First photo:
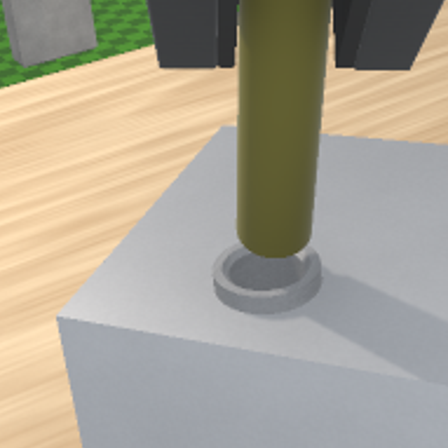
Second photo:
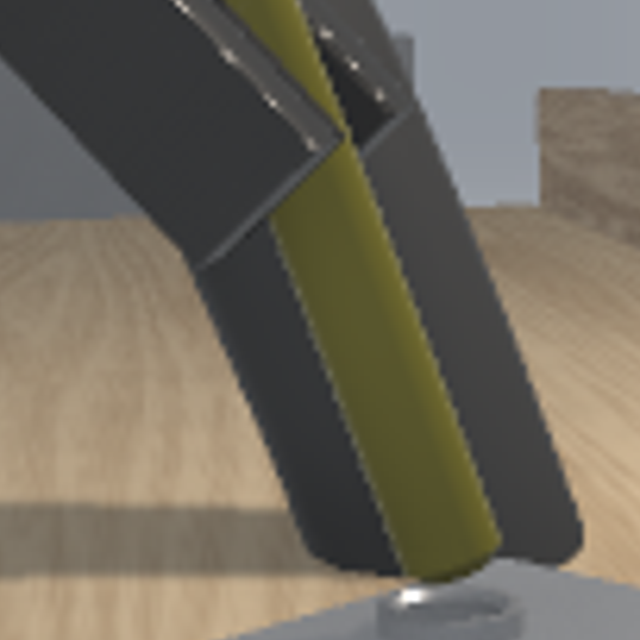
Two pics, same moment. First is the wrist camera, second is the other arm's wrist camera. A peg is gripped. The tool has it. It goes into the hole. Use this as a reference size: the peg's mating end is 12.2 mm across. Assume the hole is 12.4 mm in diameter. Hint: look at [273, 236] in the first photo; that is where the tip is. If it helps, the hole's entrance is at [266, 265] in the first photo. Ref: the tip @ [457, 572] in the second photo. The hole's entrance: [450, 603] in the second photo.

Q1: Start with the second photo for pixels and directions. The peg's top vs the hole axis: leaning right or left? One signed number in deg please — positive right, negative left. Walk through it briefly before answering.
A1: Tip at [457, 572]
50 mm back along its center line: [306, 170]
If it were straight, that would be at [453, 143]
The difference has a component of 147.8 px left
At about 8.85 px/mm, that's 147.8 / 8.85 = 16.7 mm
Its top leans asin(16.7 / 50) = 20° that way, so its tip points right
Answer: -20
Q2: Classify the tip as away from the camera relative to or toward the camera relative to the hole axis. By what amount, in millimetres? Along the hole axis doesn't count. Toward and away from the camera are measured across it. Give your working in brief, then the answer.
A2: The second photo: tip at [457, 572], hole at [450, 603]
The first photo: tip at [273, 236], hole at [266, 265]
Let g be the gap along the axis, d the offset away from the second photo's camera, and s the offset to the right in the second photo
s ≈ 0.9 mm
In the second photo it looks 3.6 mm out along the axis: 0.96 g + 0.27 d = 3.6
In the first photo it looks 1.6 mm across the axis (right is positive): -0.95 d - 0.32 s = 1.6
Solving: g = 4.3 mm, d = -2.0 mm
Answer: 2.0 mm toward
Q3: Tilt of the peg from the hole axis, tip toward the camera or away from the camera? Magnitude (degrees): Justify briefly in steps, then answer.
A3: If it were straight, the peg would be seen about 75° from end-on
It's seen about 77° from end-on
Its top leans 77 - 75 = 2° away from the camera, so its tip points toward the camera
Answer: 2 degrees toward
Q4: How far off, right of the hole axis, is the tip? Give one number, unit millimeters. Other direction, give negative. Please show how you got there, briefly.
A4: Tip at [457, 572], hole at [450, 603]
Gap along the axis ≈ 4.4 mm
Pushed straight in, it lands at [458, 608]
Its miss has a component of 7.4 px right
Scale that way ≈ 8.45 px/mm
Offset = 7.4 / 8.45 = 0.9 mm
Answer: +0.9
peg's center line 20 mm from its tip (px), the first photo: [277, 150]
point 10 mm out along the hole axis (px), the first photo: [261, 212]
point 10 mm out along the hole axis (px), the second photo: [450, 521]
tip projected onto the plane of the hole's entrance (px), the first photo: [275, 259]
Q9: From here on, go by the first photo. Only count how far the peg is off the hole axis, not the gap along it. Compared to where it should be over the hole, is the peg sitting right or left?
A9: right
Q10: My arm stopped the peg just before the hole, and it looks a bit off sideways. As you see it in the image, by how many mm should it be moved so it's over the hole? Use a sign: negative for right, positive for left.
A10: +1.6 mm
